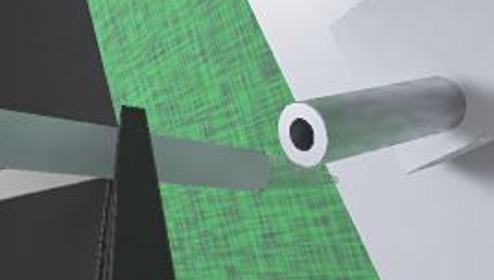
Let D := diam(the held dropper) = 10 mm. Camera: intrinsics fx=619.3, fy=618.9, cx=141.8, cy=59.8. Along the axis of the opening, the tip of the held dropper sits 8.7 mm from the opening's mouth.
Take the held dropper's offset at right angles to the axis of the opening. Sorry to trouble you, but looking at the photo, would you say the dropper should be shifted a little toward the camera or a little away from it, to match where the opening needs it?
away

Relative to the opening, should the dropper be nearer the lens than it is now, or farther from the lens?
Farther

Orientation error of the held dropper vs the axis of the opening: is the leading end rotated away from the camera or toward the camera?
Away

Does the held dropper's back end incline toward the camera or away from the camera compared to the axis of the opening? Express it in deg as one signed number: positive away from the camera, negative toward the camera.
-13

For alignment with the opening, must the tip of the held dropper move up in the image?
Yes

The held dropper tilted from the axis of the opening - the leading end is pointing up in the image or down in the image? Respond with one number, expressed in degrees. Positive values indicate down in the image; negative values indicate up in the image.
13

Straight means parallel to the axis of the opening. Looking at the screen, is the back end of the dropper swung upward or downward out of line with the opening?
upward
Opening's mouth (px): (301, 134)
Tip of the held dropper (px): (335, 180)
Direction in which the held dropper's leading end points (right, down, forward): [0.75, 0.19, 0.64]
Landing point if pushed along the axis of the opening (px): (355, 174)
